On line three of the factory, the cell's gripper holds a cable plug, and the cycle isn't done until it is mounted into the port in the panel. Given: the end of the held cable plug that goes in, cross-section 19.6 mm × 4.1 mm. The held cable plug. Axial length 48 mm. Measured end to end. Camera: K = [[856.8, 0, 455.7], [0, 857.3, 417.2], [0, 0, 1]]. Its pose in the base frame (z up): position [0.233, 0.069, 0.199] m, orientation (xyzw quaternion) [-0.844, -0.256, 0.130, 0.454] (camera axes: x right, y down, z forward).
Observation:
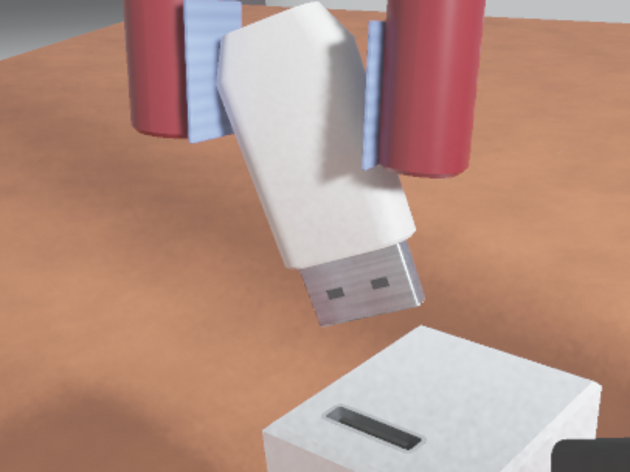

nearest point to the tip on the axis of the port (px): (367, 314)
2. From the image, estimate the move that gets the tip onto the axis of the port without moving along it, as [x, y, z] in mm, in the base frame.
[-0.4, -0.8, 0.0]
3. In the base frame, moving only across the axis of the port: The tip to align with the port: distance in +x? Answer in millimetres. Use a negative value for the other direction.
-0.4
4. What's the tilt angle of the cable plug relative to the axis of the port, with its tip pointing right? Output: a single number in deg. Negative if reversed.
16.3
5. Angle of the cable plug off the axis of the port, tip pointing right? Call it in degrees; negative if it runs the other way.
16.3
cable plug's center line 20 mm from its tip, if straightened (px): (367, 200)
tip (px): (372, 313)
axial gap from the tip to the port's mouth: 23.5 mm
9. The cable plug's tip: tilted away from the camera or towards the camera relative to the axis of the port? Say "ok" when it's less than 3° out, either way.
towards
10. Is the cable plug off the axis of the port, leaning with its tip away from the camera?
no
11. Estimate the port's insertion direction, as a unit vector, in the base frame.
[0.00, 0.00, -1.00]
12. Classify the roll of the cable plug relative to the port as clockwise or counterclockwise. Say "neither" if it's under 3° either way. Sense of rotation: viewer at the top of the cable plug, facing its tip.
counterclockwise
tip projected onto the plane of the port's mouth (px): (377, 426)
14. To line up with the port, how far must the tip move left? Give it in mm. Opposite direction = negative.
0.8
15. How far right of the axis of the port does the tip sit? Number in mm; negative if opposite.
0.8
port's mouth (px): (373, 427)
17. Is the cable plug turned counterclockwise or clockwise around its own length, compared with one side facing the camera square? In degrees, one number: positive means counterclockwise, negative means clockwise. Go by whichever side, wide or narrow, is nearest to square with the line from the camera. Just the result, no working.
-27.7
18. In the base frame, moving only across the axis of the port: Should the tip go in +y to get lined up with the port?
no
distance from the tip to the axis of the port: 0.9 mm
